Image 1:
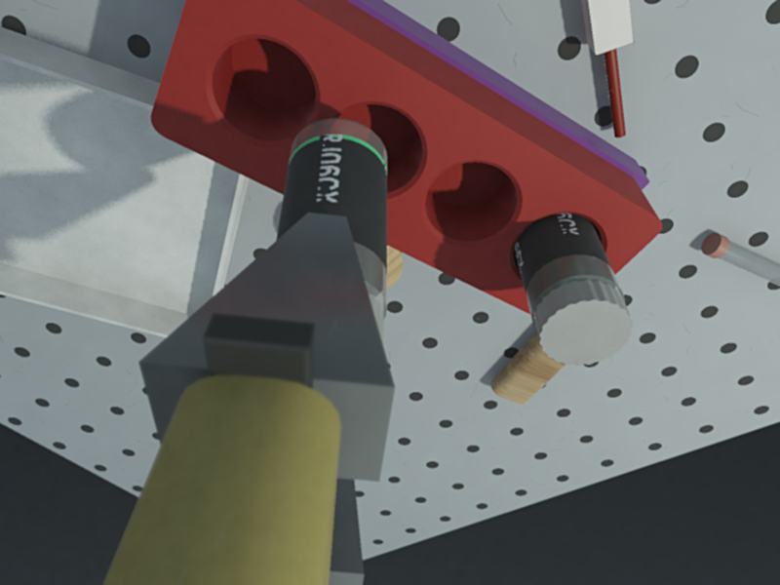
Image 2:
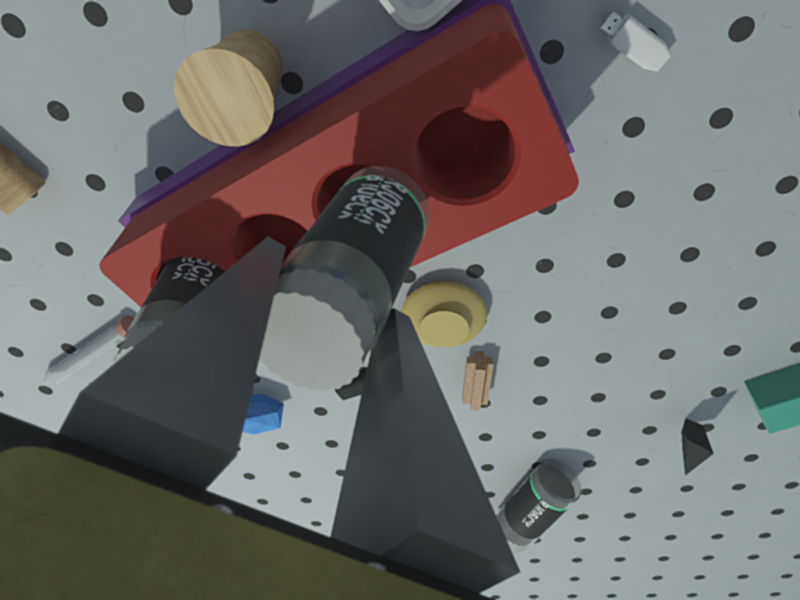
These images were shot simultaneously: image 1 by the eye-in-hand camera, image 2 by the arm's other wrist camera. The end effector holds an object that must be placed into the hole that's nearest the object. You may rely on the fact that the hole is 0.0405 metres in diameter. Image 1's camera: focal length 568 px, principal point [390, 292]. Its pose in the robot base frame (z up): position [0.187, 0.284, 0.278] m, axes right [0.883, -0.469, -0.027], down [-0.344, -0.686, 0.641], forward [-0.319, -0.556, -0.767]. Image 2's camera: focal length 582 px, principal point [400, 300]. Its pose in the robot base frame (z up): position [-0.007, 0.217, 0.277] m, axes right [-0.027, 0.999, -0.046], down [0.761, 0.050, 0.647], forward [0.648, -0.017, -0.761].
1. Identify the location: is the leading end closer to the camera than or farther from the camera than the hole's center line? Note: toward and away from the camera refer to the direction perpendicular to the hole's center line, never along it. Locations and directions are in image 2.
closer
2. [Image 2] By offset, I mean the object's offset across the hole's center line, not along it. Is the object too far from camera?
No
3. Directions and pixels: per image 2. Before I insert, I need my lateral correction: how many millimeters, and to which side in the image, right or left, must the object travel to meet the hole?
9.3 mm, left
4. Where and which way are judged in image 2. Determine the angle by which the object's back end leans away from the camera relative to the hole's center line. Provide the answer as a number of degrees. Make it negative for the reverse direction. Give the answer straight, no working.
-2.8
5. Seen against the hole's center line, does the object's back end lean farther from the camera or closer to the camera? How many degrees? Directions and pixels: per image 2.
2.8° closer
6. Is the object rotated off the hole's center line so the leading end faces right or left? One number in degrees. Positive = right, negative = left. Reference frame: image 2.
12.2
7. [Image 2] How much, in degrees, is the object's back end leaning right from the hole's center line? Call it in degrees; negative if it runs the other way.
-12.2
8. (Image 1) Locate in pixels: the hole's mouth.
[373, 153]
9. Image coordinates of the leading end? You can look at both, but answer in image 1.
[339, 156]
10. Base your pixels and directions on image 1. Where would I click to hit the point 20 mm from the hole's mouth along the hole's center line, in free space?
[371, 177]
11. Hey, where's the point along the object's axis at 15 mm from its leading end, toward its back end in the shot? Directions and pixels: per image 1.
[337, 181]
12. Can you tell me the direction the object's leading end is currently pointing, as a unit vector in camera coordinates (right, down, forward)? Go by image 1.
[0.00, -0.79, 0.61]
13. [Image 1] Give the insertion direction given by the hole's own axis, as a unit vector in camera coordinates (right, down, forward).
[0.03, -0.64, 0.77]
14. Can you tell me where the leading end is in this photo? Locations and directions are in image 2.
[385, 208]
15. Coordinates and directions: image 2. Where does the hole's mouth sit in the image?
[362, 209]
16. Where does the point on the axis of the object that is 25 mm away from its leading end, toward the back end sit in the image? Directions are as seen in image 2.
[367, 237]
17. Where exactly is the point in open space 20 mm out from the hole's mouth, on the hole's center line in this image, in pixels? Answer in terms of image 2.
[358, 235]
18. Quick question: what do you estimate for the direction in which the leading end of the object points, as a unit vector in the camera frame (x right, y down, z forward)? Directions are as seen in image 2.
[0.24, -0.56, 0.79]
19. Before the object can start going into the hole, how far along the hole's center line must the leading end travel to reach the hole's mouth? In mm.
12.7 mm
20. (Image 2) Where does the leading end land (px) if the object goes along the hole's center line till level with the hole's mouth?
[387, 192]
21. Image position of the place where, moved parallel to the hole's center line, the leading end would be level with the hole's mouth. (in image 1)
[342, 141]
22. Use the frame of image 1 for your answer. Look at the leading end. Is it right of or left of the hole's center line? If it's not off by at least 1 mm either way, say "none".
left
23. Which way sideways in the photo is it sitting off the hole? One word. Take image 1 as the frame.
left
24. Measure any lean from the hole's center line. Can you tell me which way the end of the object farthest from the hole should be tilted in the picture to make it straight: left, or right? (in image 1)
Left
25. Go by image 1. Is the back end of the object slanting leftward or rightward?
It slants rightward.
